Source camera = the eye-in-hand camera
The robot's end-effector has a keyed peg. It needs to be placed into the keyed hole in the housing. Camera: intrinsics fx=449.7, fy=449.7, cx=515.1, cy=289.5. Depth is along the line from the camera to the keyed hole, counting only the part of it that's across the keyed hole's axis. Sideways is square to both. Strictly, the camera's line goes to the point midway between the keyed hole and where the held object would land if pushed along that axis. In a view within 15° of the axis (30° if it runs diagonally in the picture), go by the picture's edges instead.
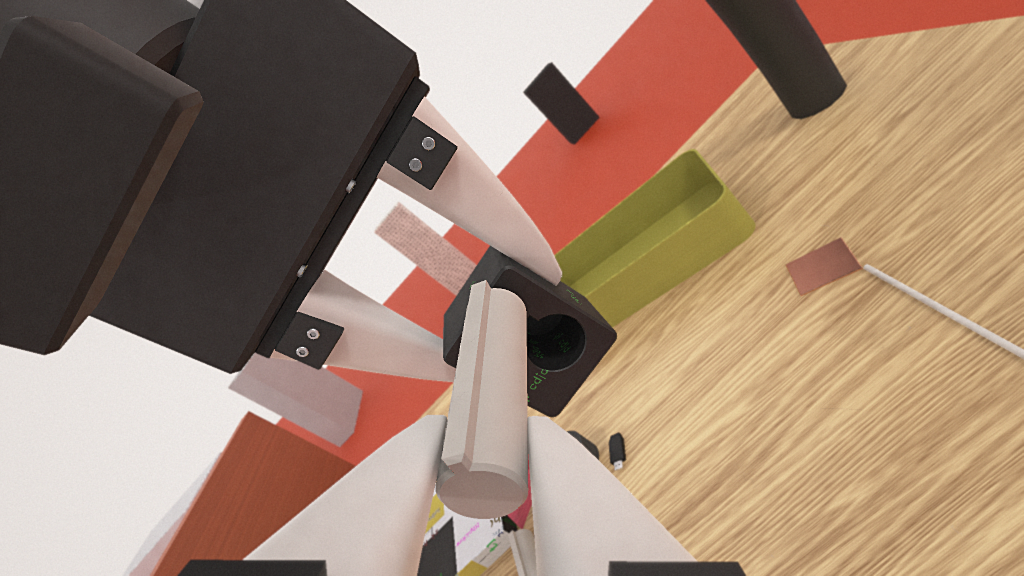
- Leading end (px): (496, 311)
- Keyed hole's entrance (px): (555, 343)
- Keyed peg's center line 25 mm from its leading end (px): (492, 357)
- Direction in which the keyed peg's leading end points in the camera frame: [0.01, -0.56, 0.83]
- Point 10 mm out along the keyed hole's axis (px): (561, 354)
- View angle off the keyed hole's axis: 29°
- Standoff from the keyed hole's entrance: 3 mm
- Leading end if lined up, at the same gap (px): (557, 346)
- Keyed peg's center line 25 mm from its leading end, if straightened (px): (505, 339)
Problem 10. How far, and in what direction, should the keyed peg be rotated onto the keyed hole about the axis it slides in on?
31 degrees counterclockwise
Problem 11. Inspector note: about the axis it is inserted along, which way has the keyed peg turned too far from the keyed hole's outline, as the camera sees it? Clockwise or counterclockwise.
clockwise
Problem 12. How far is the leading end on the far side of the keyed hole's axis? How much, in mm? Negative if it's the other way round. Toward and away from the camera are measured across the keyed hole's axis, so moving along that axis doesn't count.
-24
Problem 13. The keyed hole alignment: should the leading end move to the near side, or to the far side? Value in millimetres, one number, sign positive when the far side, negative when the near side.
24
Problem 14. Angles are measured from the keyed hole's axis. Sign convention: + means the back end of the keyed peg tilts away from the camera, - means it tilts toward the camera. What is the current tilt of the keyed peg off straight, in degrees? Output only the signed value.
+11
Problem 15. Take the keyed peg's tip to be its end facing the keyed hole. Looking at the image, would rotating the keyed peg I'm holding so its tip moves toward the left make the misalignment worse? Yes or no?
No
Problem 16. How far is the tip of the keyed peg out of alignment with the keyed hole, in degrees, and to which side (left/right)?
14 degrees, right
